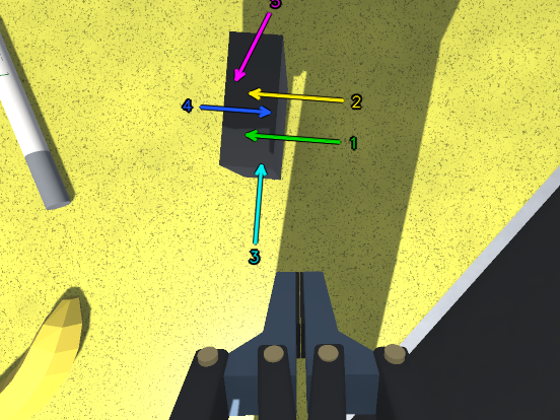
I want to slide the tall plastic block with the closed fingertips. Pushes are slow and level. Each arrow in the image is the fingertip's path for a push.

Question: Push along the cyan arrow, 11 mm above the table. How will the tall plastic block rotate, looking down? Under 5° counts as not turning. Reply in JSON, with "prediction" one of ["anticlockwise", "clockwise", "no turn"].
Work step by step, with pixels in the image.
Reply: The push goes from (255, 242) to (261, 165).
In the image, it goes mostly up.
The center of mass is at (260, 119). Projected to the push's height, it's at (264, 130).
The push's line passes through the center of mass.
Pushing up, through the center of mass, slides it with almost no turn.
Answer: {"prediction": "no turn"}
